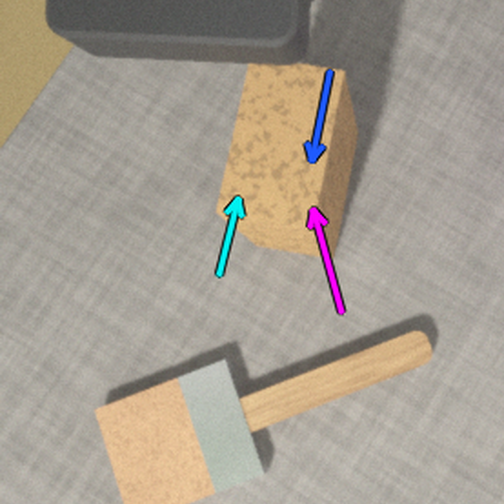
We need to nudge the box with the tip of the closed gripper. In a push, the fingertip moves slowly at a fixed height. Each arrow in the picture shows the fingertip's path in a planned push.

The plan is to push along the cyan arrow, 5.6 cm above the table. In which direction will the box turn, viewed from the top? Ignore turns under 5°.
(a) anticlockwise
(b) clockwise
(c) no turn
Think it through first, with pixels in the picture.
The push goes from [219, 274] to [238, 199].
In the picture, it goes mostly up.
The center of mass is at [296, 167]. Projected to the push's height, it's at [292, 161].
The push's line passes left of the center of mass.
Pushing up, left of the center of mass, turns it clockwise.
Answer: b
